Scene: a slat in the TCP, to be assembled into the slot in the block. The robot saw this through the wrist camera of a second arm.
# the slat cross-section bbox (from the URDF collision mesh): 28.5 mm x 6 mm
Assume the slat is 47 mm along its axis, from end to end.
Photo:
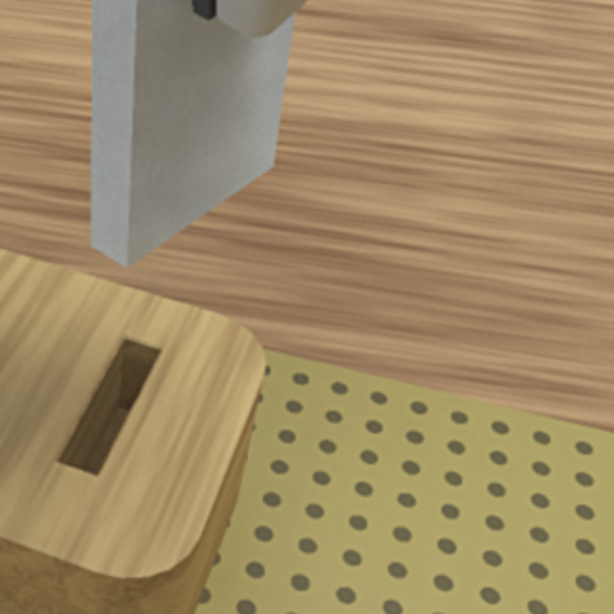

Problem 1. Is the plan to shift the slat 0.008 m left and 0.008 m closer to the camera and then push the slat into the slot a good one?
No. That move goes the wrong way. Turn the slat 22° counterclockwise, as seen from its back end. Move the slat 0.008 m left and 0.008 m farther from the camera. Then guide it straight in.
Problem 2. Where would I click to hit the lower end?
(185, 205)
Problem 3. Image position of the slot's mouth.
(112, 401)
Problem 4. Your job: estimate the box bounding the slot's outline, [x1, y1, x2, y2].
[57, 336, 161, 474]
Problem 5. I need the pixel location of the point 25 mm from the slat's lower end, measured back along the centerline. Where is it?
(200, 26)
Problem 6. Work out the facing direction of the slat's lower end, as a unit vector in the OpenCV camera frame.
[0.00, 0.73, 0.69]
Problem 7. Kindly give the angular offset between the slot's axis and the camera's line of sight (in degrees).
41°
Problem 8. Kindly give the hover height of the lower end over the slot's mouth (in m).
0.048 m
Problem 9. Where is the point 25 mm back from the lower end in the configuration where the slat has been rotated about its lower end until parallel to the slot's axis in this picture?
(207, 29)
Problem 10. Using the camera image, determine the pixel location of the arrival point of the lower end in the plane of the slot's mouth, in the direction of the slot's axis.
(156, 445)
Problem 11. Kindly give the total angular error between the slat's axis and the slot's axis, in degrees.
2°
